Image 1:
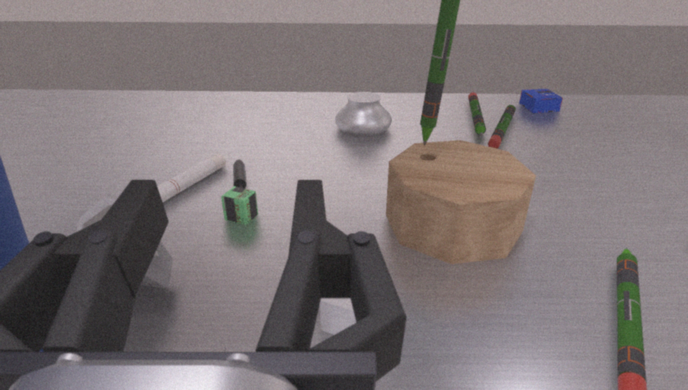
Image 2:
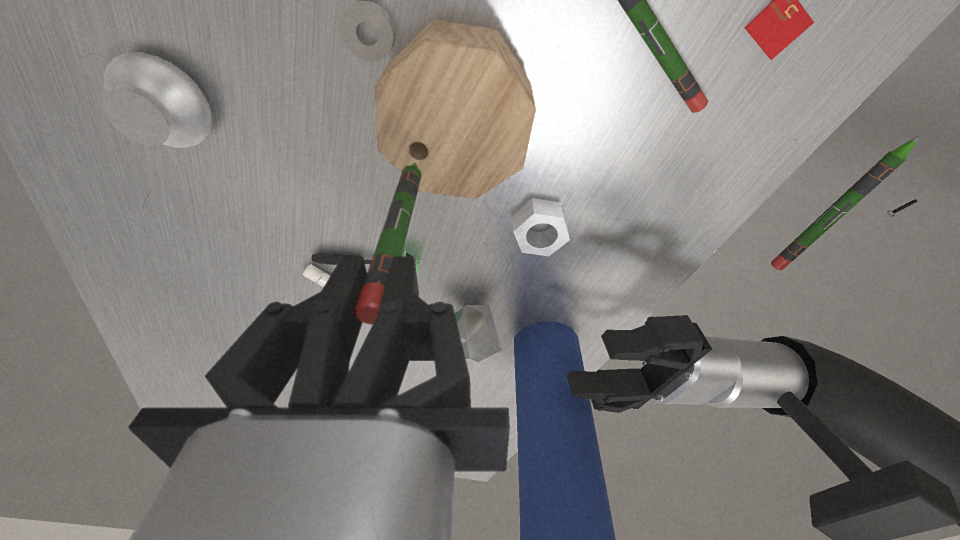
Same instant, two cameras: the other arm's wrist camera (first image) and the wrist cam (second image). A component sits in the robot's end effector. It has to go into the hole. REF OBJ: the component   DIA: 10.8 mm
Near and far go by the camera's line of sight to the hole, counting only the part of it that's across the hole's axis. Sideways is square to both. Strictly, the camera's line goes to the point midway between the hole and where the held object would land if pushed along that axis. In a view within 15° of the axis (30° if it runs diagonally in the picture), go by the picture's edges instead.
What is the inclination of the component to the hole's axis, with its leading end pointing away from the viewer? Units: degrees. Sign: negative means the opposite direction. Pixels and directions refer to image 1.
-1
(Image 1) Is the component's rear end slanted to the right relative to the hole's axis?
yes
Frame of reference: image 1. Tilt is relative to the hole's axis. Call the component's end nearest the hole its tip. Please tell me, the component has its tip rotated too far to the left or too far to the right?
Too far to the left.
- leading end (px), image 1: (424, 145)
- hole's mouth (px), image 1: (427, 156)
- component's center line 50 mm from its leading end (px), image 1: (437, 71)
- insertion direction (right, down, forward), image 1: [0.00, 0.87, 0.50]
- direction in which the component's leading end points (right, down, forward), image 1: [-0.08, 0.87, 0.49]
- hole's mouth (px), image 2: (418, 152)
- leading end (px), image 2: (415, 163)
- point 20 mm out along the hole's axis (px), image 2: (413, 169)
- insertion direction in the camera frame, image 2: [0.02, -0.69, 0.72]
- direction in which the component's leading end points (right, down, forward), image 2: [0.00, -0.63, 0.77]
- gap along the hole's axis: 8.1 mm
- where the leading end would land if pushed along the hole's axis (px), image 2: (417, 156)
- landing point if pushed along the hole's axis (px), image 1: (423, 156)
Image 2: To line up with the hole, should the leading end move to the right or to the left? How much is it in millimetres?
right, 0.1 mm
